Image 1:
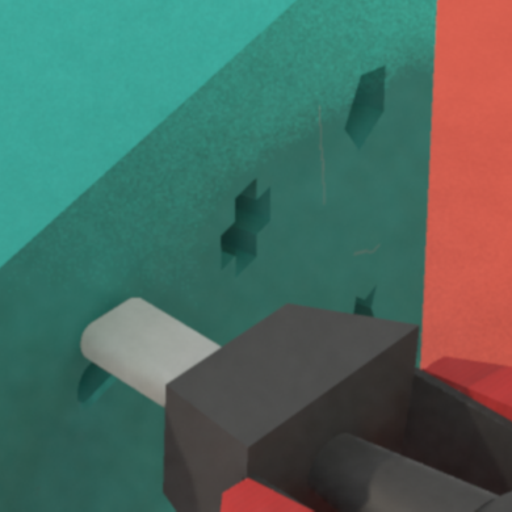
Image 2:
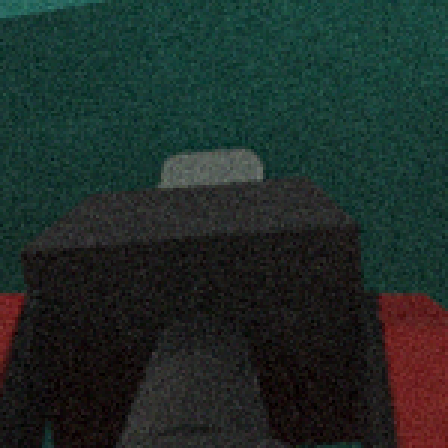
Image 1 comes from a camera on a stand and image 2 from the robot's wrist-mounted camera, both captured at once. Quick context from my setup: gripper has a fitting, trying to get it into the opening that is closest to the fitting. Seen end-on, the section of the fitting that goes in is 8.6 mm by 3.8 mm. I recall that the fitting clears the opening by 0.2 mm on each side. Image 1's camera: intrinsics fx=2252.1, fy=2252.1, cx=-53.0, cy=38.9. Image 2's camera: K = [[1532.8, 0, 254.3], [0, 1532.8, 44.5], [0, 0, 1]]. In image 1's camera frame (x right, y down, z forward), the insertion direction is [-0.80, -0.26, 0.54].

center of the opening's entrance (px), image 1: (105, 369)
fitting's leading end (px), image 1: (110, 325)
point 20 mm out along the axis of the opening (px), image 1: (284, 441)
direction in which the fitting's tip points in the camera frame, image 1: [-0.67, -0.37, 0.64]
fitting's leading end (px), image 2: (212, 170)
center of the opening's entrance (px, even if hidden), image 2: (221, 226)
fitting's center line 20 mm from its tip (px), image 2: (205, 294)
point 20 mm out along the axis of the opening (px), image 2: (264, 341)
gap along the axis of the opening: 0.9 mm
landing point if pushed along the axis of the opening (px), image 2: (210, 166)
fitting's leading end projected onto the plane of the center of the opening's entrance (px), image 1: (102, 322)

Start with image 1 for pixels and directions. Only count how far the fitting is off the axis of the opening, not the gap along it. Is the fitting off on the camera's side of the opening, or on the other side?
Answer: the camera's side

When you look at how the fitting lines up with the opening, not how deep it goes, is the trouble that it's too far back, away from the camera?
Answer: No

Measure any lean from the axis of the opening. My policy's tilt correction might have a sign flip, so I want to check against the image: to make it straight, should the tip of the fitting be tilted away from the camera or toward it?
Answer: The tip should be tilted toward the camera.

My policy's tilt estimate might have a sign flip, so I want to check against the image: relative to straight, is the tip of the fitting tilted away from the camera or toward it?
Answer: The tip is tilted away from the camera.

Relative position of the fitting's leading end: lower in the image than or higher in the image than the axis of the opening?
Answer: higher

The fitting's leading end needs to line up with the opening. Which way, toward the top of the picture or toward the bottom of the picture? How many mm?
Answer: 4.1 mm down

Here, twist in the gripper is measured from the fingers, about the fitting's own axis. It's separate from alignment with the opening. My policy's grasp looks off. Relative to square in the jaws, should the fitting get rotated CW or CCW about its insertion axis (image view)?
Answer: CW

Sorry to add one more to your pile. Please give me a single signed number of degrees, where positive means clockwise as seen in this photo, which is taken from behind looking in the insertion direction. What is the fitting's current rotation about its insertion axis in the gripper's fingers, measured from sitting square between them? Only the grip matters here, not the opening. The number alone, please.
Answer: -5.3

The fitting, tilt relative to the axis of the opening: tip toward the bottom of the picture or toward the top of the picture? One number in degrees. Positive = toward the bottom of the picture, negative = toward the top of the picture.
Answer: -9.0
